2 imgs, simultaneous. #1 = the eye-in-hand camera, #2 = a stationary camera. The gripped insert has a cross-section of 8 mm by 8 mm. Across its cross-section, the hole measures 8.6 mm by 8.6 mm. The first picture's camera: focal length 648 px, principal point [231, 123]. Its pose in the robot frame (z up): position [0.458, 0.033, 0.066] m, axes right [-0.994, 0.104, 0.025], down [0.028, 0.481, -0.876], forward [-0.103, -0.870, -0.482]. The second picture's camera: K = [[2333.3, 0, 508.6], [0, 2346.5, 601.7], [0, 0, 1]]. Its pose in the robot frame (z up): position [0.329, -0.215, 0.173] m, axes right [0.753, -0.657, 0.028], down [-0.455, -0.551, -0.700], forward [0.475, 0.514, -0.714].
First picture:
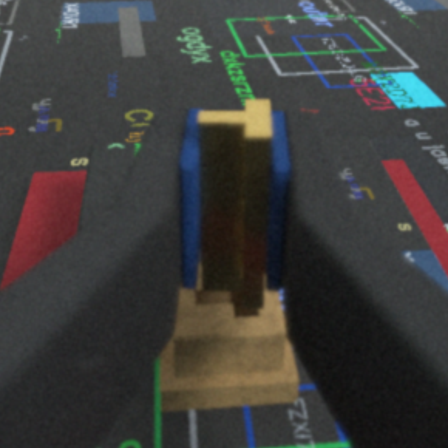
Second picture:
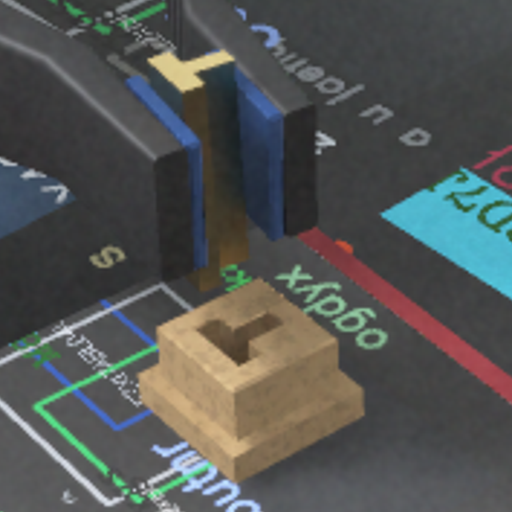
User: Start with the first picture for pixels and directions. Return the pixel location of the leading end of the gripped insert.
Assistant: [232, 284]
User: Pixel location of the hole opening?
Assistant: [225, 295]
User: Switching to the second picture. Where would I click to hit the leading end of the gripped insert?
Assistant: [214, 264]
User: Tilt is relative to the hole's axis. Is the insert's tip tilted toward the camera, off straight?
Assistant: Yes.
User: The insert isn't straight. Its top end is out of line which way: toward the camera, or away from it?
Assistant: away
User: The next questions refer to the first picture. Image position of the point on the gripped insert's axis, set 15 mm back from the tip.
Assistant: [233, 194]
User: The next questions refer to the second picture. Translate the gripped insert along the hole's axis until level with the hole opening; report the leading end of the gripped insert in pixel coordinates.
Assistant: [217, 310]
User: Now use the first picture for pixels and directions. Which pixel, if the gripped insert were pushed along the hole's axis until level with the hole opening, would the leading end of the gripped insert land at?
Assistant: [231, 322]
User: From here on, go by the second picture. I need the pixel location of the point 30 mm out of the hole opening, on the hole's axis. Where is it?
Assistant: [232, 112]
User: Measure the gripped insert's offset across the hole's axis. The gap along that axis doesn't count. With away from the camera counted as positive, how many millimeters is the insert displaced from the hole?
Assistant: 4.1 mm
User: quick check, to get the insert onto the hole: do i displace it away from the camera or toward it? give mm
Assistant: toward the camera, 4.1 mm
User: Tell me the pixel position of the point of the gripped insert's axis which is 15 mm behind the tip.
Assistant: [204, 152]
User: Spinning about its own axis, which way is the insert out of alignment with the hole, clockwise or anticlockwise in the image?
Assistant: It's out clockwise.
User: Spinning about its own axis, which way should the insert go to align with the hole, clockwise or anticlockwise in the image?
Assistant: It should go anticlockwise.
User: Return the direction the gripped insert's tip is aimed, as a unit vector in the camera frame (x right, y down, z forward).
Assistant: [-0.01, 0.73, 0.68]
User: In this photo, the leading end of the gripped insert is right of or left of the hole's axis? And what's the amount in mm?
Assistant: 3.2 mm left
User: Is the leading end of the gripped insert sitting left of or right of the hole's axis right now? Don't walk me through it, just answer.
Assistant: left
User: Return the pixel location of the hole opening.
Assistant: [246, 331]
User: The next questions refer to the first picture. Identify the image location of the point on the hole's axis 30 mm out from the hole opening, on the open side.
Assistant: [229, 110]
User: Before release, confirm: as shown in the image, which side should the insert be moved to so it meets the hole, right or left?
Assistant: Left
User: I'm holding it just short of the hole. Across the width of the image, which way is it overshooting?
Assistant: To the right.
